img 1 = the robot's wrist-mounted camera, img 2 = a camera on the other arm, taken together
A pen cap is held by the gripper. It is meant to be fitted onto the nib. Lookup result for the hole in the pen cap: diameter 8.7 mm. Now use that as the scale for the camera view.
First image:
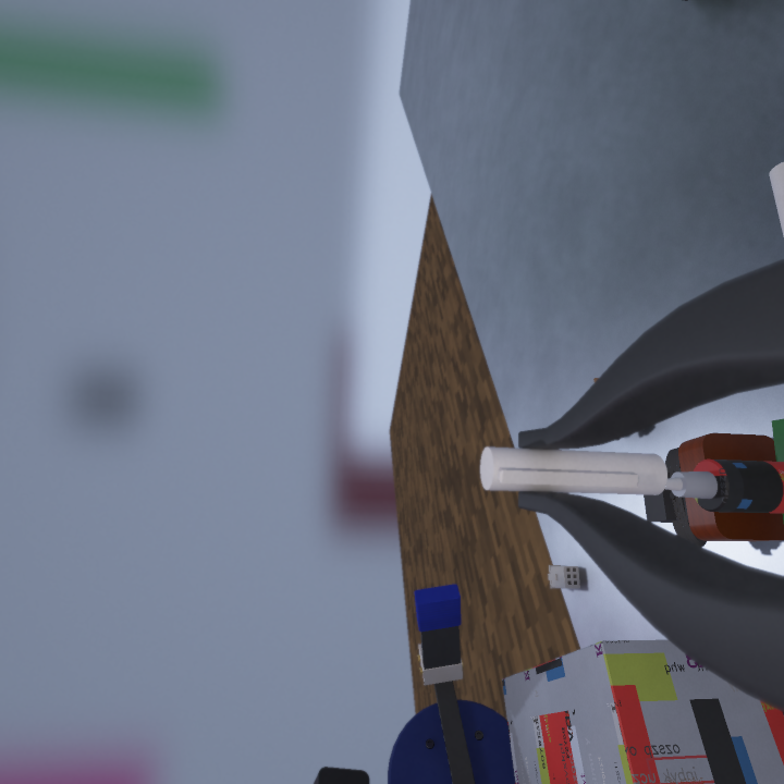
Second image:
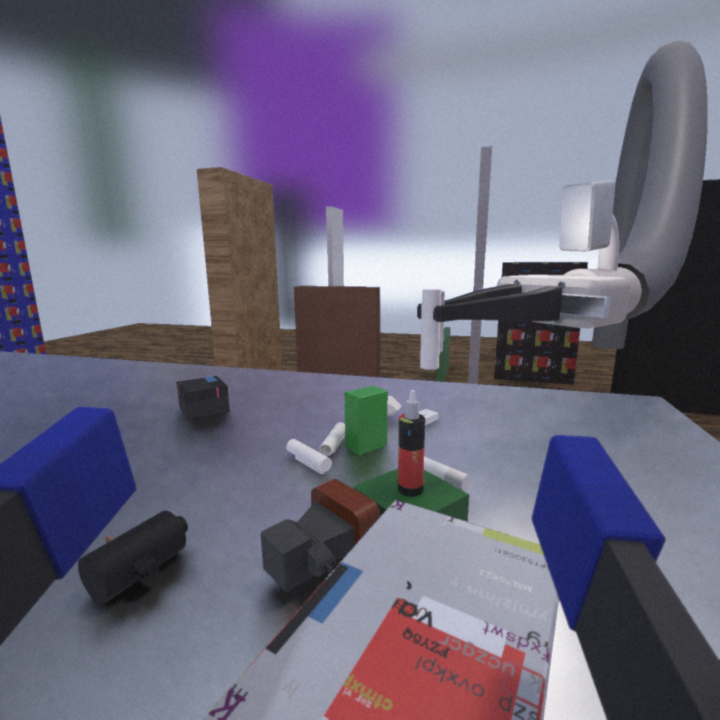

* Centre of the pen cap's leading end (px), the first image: [655, 474]
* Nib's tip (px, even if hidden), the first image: [658, 483]
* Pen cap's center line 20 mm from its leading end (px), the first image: [582, 471]
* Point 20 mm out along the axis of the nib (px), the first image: [593, 481]
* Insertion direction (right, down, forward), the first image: [0.99, 0.05, 0.14]
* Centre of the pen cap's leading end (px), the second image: [429, 367]
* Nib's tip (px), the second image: [412, 390]
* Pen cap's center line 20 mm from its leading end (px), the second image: [430, 333]
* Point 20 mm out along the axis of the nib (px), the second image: [413, 356]
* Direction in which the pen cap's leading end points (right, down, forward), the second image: [0.01, 0.97, 0.24]
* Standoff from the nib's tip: 10.8 mm
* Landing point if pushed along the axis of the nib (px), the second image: [428, 385]
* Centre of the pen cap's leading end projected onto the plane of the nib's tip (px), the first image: [693, 475]

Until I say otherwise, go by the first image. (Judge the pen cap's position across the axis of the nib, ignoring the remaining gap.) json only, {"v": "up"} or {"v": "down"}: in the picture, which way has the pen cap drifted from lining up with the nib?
{"v": "up"}

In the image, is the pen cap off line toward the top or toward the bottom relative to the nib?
Toward the top

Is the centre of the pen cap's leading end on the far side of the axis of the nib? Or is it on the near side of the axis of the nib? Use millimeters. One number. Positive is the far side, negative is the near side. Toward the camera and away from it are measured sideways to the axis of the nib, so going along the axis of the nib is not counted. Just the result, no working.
-14.9

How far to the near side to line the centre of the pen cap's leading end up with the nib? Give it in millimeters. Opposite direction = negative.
-14.9

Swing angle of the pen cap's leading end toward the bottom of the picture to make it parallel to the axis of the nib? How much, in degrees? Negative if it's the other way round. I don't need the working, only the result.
0
